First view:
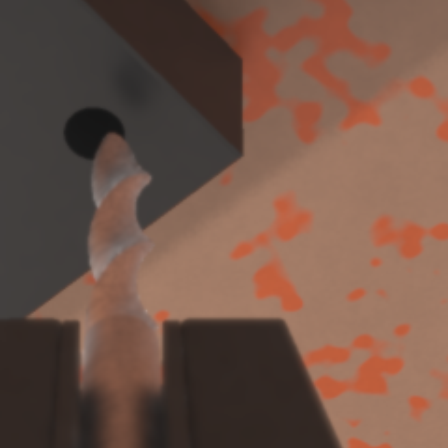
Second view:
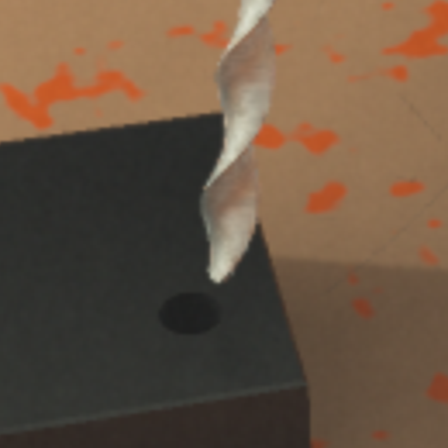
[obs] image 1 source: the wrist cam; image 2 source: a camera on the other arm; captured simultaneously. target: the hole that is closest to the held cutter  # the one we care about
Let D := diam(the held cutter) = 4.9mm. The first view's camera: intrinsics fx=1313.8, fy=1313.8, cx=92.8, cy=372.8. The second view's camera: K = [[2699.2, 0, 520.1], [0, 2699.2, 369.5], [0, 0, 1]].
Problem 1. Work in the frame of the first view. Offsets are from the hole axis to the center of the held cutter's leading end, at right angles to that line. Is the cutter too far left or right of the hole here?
right
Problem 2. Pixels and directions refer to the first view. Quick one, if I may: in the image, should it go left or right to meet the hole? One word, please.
left
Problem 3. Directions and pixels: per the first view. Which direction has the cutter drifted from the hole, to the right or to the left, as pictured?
It has drifted to the right.
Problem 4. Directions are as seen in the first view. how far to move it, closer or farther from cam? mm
farther, 1.6 mm
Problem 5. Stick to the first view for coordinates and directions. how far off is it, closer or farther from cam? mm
closer, 1.6 mm
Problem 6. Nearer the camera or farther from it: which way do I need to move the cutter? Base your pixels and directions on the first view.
Farther from it.
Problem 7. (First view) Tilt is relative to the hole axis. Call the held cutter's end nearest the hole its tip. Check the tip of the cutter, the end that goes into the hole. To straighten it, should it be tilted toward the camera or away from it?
Toward the camera
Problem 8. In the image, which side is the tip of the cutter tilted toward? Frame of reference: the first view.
Left
